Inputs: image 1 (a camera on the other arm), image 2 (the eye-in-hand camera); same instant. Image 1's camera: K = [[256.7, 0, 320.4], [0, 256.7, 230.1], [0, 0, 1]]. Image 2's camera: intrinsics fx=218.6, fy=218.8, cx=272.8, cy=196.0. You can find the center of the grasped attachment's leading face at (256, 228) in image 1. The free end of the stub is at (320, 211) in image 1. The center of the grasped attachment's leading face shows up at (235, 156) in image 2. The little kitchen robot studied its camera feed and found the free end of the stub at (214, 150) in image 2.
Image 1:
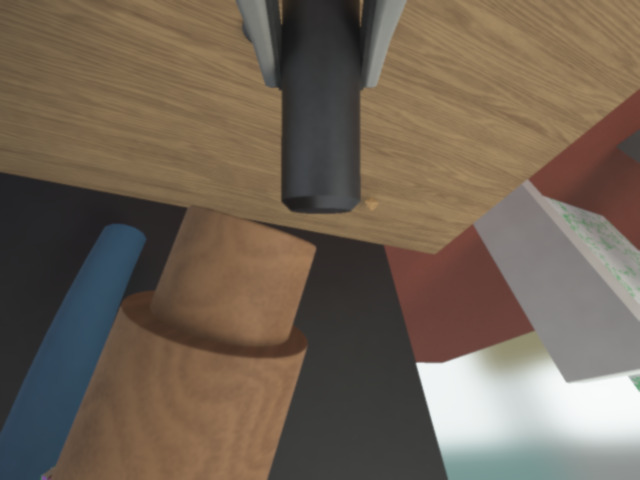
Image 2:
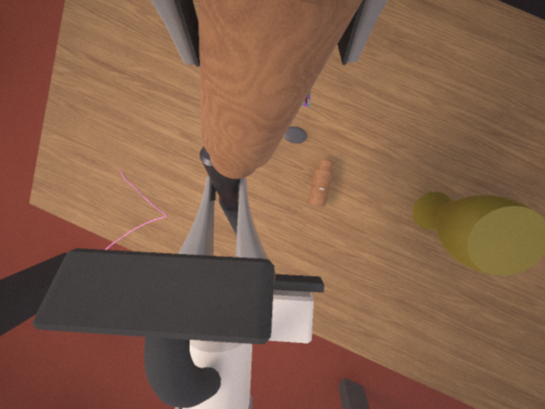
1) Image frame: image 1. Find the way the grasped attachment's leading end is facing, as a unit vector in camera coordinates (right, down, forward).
[0.30, -0.95, 0.13]
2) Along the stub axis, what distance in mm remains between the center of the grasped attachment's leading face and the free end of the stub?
3.8 mm
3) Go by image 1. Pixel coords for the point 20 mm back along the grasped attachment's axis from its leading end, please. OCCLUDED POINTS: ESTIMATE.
(219, 333)
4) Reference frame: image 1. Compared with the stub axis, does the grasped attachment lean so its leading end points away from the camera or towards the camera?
away
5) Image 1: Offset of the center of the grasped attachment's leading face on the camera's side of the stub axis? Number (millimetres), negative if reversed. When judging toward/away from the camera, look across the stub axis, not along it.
4.5
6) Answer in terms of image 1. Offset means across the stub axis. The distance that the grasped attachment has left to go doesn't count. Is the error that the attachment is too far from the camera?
No
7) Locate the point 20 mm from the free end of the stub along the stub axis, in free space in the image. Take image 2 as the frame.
(203, 121)
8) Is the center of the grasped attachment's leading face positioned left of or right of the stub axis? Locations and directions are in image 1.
left
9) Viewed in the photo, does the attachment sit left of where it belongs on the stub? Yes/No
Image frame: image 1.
Yes
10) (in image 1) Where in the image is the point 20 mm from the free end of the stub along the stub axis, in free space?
(320, 305)
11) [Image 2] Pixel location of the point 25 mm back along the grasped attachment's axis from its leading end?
(243, 125)
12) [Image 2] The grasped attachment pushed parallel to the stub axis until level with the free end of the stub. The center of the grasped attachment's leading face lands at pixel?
(236, 161)
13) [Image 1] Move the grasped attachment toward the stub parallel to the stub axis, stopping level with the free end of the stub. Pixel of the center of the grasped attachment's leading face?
(256, 208)
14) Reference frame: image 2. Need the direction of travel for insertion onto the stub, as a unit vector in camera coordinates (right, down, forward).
[0.00, 0.45, 0.89]
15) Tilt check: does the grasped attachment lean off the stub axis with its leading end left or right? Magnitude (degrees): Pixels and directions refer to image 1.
18 degrees right
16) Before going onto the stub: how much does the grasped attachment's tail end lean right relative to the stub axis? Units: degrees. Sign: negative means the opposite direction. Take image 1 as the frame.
-18
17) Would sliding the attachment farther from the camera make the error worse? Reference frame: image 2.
No
